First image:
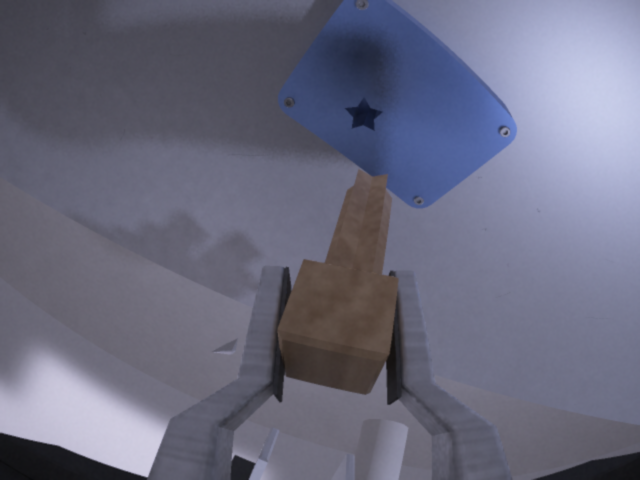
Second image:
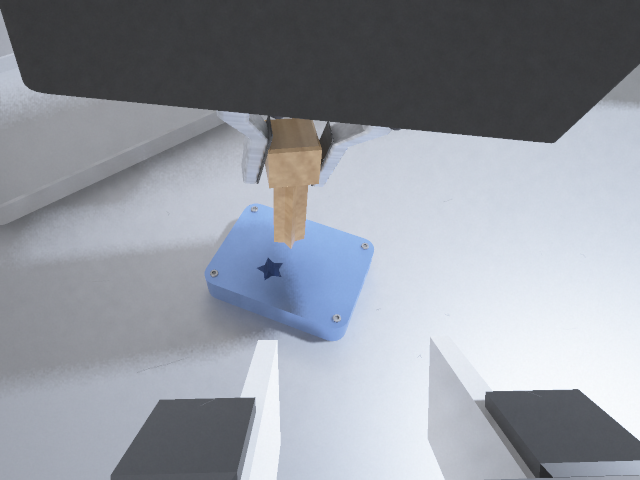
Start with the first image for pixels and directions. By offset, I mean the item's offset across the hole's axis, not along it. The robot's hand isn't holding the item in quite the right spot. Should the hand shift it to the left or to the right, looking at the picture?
It should shift it to the left.
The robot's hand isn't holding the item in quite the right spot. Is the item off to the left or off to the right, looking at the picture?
It's off to the right.
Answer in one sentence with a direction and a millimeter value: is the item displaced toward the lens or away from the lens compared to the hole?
It is displaced 5.5 mm away from the lens.
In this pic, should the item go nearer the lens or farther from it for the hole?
Nearer
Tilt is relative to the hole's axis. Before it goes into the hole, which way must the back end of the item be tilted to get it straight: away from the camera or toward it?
The back end must be tilted 2° away from the camera.
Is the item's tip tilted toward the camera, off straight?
No.
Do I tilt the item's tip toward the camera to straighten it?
Yes.
